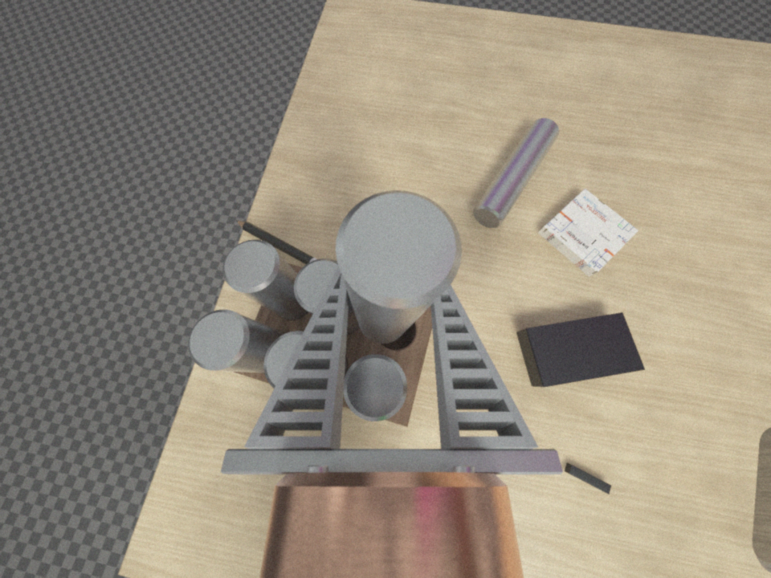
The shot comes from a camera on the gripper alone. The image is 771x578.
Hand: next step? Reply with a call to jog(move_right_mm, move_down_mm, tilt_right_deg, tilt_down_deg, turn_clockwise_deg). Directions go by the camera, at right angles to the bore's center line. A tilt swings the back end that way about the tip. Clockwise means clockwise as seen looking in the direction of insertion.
jog(8.9, 0.7, -3, -3, 0)
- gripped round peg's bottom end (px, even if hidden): (382, 319)
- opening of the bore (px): (395, 329)
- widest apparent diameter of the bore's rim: 41 px
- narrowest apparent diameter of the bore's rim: 41 px
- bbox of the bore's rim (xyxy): [375, 308, 416, 349]
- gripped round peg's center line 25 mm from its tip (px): (384, 313)
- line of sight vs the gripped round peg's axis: 8°
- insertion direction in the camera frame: [0.01, 0.28, 0.96]
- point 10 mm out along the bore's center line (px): (395, 326)
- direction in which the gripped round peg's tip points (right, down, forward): [-0.04, 0.24, 0.97]

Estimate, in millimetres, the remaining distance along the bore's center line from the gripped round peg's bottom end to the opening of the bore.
Unclear from nearly end-on: probably 13 to 37 mm. A look from the side would settle it.
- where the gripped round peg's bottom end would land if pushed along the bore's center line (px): (383, 328)
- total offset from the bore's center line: 9 mm
